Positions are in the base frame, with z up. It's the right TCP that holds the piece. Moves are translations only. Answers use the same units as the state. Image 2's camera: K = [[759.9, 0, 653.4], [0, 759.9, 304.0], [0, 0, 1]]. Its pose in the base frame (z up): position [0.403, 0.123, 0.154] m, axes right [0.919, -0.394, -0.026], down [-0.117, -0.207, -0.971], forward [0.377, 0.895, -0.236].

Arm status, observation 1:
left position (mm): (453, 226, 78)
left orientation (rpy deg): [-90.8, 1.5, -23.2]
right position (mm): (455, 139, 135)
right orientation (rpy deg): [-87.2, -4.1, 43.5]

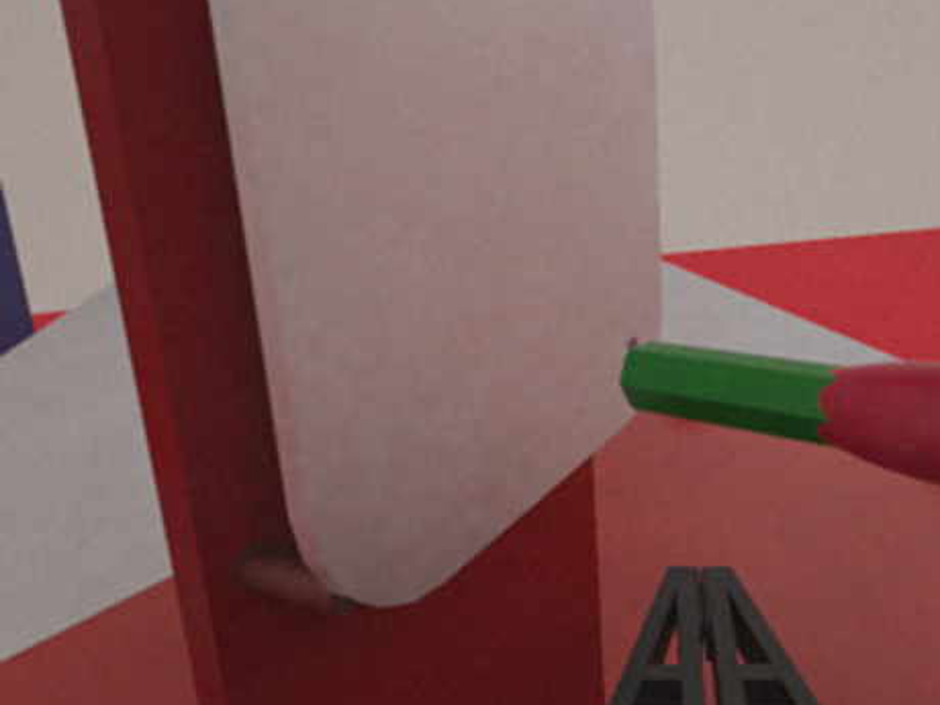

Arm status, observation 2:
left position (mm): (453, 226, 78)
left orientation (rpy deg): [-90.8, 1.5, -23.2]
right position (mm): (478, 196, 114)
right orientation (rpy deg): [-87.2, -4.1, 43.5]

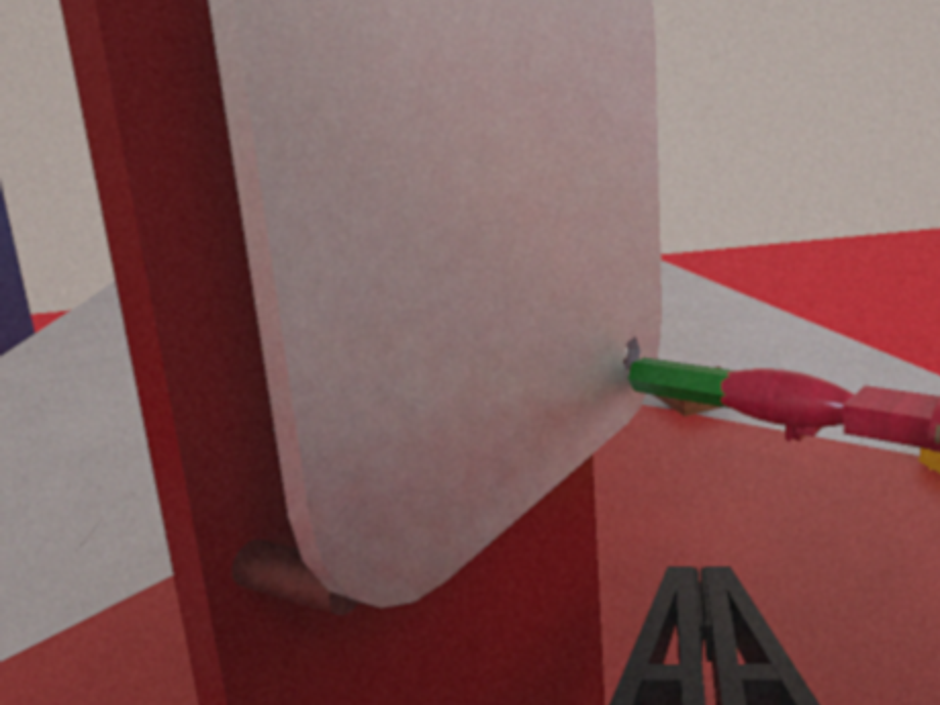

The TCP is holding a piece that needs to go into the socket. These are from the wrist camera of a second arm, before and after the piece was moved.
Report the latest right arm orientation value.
[-87.2, -4.1, 43.5]
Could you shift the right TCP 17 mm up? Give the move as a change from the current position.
(0, 0, 17)
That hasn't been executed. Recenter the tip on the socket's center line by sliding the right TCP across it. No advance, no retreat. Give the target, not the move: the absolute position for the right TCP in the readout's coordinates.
(478, 196, 117)
